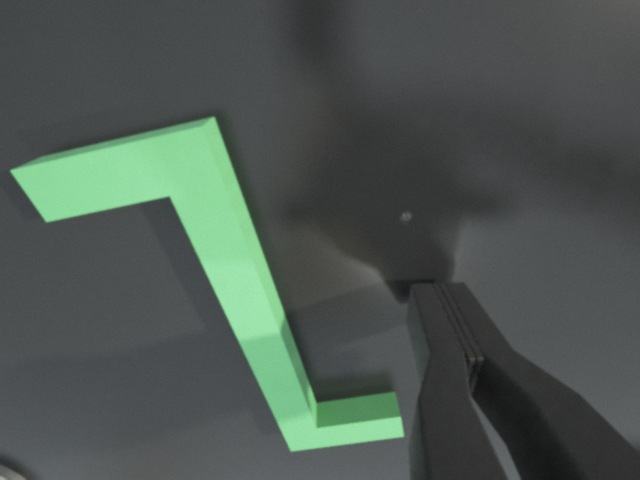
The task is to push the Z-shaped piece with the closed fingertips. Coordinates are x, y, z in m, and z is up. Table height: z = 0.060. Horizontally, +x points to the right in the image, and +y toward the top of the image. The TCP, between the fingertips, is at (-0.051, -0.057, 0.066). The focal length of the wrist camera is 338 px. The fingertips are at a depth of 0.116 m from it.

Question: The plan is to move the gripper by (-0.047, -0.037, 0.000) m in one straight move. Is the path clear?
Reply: No.

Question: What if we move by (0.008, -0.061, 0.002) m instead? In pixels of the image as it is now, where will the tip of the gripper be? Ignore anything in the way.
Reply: (429, 413)
